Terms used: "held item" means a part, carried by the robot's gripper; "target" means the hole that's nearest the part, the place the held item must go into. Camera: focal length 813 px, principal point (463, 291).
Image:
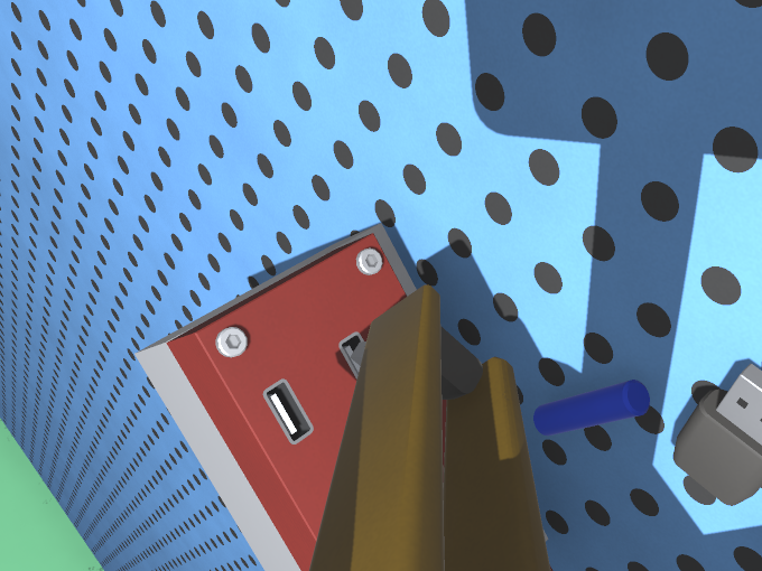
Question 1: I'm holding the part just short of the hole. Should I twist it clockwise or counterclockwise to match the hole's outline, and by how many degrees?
Clockwise, 23 degrees.
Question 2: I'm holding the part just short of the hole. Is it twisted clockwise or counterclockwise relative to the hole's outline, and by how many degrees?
Counterclockwise, 23 degrees.
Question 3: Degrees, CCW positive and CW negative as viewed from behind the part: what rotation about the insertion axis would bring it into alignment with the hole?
-23°
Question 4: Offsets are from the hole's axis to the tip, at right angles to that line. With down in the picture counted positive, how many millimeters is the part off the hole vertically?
1.1 mm
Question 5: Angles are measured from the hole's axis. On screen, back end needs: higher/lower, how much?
Higher, 2°
